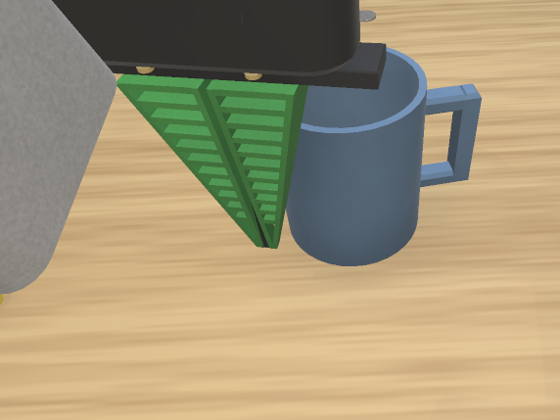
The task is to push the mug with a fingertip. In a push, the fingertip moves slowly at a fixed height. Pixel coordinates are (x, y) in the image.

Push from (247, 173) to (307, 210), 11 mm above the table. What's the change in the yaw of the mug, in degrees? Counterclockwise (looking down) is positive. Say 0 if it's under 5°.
29

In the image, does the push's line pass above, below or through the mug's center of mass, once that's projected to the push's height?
Below it

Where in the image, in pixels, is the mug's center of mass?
(361, 164)
